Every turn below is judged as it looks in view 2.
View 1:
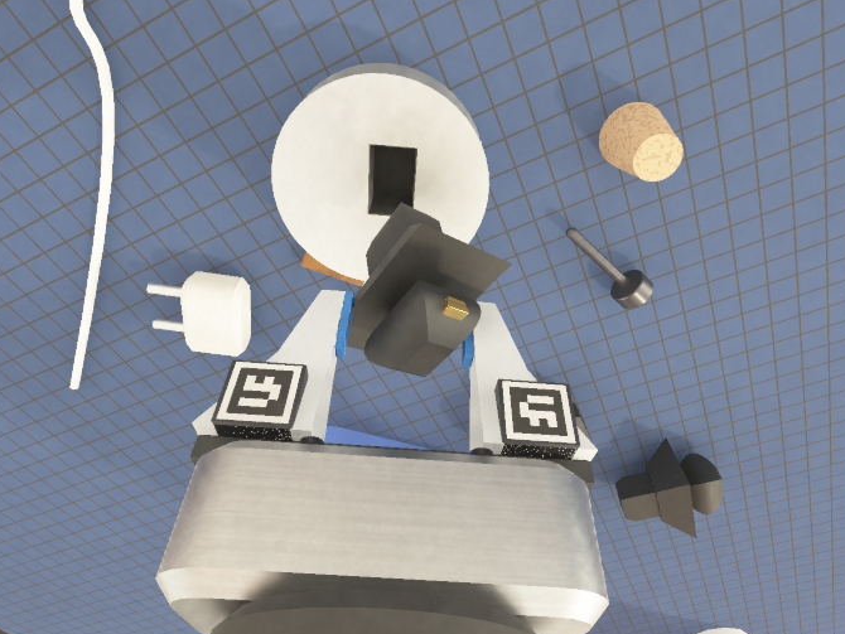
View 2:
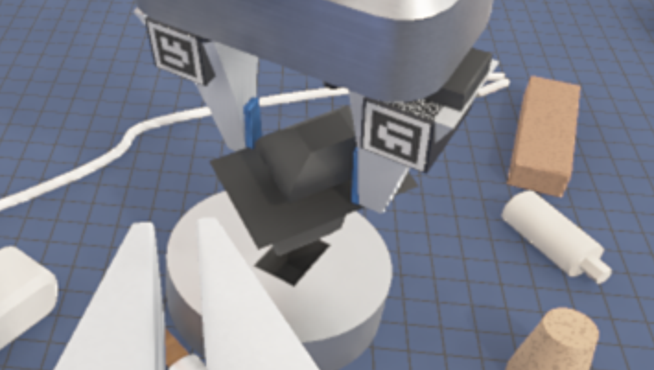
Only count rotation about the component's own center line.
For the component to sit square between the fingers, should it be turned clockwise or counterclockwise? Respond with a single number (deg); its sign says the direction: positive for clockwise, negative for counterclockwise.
-30.8
